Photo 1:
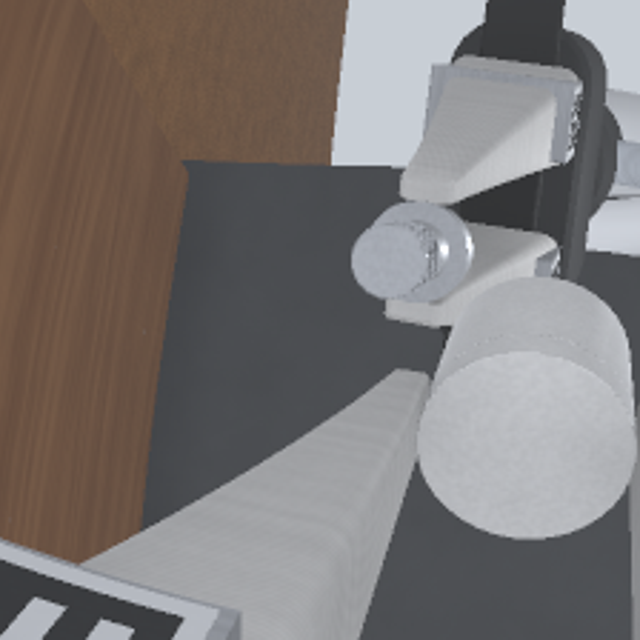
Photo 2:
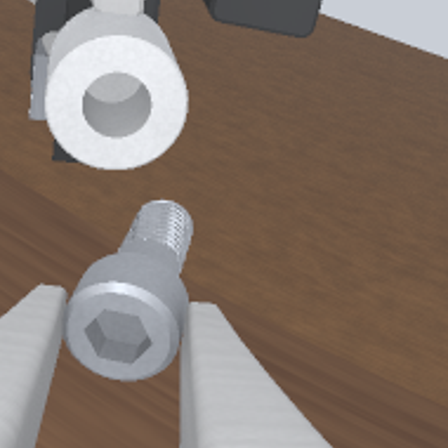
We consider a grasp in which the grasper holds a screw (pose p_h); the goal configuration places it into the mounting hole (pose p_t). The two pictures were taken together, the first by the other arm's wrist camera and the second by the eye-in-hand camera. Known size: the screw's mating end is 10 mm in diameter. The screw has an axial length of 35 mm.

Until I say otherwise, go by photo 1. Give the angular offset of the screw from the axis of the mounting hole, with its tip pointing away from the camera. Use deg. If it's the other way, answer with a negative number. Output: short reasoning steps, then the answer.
Tip at (388, 261)
30 mm back along its center line: (420, 250)
If it were straight, that would be at (426, 200)
The difference has a component of 47.6 px away from the camera
At about 6.11 px/mm, that's 47.6 / 6.11 = 7.8 mm
Its back end leans asin(7.8 / 30) = 15° that way, so its tip points toward the camera
Answer: -15
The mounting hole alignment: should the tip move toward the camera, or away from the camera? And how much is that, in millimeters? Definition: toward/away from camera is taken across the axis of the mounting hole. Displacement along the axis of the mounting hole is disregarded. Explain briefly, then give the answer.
Photo 1: tip at (388, 261), mounting hole at (538, 359)
Photo 2: tip at (164, 225), mounting hole at (116, 105)
Let g be the gap along the axis, d the offset away from photo 1's camera, and s the offset to the right in photo 1
s ≈ -21.6 mm
In photo 1 it looks 9.5 mm out along the axis: 0.41 g - 0.89 d - 0.18 s = 9.5
In photo 2 it looks 4.8 mm across the axis (right is positive): -1.0 d + 0.04 s = 4.8
Solving: g = 1.4 mm, d = -5.7 mm
Answer: 5.7 mm away
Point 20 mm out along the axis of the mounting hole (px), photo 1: (545, 303)
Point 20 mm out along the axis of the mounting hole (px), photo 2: (123, 152)
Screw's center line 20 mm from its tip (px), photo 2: (140, 282)
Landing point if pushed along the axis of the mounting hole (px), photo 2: (163, 221)
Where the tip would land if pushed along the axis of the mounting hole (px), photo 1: (386, 265)
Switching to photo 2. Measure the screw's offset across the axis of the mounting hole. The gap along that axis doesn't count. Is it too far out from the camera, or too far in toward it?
Too far out from the camera, 21.9 mm.
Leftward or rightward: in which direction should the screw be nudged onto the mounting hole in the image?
Leftward
